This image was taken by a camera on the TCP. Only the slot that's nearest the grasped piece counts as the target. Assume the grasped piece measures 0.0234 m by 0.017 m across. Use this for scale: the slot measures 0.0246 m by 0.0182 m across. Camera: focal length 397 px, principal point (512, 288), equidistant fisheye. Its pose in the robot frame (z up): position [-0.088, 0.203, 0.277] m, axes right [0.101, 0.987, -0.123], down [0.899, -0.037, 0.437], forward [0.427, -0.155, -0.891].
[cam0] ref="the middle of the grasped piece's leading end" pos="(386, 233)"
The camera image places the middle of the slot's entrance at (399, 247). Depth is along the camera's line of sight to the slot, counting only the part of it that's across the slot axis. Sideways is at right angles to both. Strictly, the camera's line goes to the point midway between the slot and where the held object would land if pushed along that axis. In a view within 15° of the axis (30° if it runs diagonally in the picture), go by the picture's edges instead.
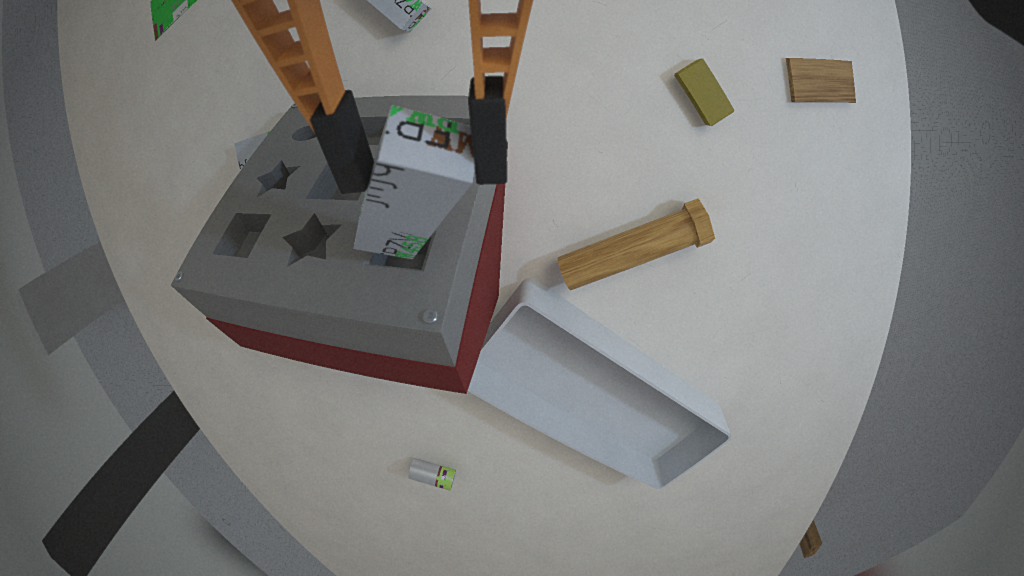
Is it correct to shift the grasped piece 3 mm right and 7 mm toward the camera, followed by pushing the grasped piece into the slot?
Not yet. That move goes the wrong way. Tilt the grasped piece's rear end 16° left and 28° away from the camera, pivoting on its leading end. Twist it 9° clockwise, as seen from its rear end. Shift the grasped piece 3 mm right and 7 mm away from the camera. Then slide it straight in.
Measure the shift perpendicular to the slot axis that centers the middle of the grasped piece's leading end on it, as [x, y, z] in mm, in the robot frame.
[-4.0, -0.7, -6.0]
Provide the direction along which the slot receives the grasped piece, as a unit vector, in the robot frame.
[0.84, -0.14, -0.53]
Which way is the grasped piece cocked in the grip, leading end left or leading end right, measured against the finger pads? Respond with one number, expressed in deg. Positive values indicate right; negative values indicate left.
-26
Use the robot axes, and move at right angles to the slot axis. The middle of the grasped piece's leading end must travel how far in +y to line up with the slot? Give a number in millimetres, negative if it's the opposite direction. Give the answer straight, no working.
-1
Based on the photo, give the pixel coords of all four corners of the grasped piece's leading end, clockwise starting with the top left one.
(361, 208), (417, 219), (412, 259), (353, 249)
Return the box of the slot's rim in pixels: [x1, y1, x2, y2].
[367, 229, 431, 267]
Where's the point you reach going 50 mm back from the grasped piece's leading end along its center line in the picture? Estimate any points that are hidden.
(415, 173)
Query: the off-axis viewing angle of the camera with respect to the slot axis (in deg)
41°
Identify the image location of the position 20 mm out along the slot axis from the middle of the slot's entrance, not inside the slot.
(387, 216)
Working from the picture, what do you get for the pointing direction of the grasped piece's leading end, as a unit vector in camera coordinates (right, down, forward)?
[-0.44, 0.21, 0.87]
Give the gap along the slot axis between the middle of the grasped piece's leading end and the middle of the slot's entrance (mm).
18 mm
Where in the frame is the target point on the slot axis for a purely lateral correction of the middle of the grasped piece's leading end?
(388, 219)
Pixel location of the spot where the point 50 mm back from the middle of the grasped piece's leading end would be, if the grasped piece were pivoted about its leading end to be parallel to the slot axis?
(347, 129)
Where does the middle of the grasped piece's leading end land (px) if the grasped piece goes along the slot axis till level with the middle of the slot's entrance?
(397, 260)
